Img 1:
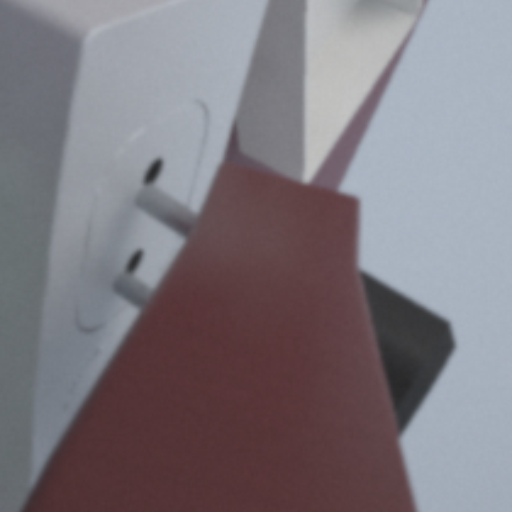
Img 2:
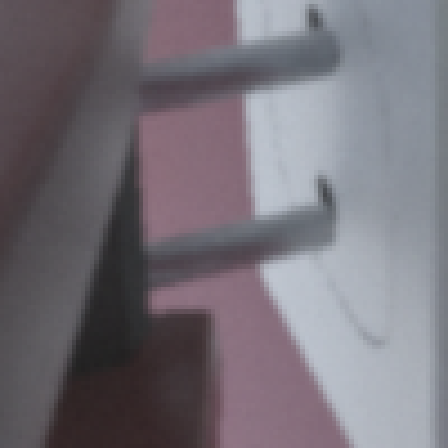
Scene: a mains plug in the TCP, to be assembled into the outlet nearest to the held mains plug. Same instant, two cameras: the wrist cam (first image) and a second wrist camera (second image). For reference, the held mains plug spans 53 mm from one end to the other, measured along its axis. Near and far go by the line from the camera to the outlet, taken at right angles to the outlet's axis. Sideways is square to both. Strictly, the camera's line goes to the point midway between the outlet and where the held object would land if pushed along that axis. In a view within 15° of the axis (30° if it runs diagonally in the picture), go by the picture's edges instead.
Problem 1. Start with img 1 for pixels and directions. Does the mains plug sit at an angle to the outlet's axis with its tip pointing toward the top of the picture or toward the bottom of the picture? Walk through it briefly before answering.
Tip at (129, 238)
50 mm back along its center line: (394, 409)
If it were straight, that would be at (404, 390)
The difference has a component of 21.9 px toward the bottom of the picture
At about 6.56 px/mm, that's 21.9 / 6.56 = 3.3 mm
Its rear end leans asin(3.3 / 50) = 4° that way, so its tip points toward the top of the picture
Final answer: up
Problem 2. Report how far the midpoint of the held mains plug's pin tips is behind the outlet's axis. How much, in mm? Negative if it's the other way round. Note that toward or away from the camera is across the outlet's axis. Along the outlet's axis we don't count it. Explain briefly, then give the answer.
Img 1: tip at (129, 238), outlet at (143, 219)
Img 2: tip at (331, 140), outlet at (322, 121)
Let g be the gap along the axis, d the offset away from img 1's camera, and s the offset downward in img 1
s ≈ 3.9 mm
In img 1 it looks -0.3 mm out along the axis: 0.93 g + 0.38 d - 0.01 s = -0.3
In img 2 it looks 1.9 mm across the axis (down is positive): -0.98 d - 0.21 s = 1.9
Solving: g = 0.9 mm, d = -2.8 mm
Final answer: -2.8
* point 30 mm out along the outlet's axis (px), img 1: (298, 307)
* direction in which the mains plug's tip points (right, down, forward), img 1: [-0.85, -0.48, 0.20]
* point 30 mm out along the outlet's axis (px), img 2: (2, 196)
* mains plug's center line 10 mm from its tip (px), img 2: (224, 164)
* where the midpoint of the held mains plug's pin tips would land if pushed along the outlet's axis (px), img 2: (339, 138)
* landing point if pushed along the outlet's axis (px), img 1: (126, 236)
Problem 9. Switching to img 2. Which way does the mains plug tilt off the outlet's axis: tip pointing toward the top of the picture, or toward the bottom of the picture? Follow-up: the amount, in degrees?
down, 1°
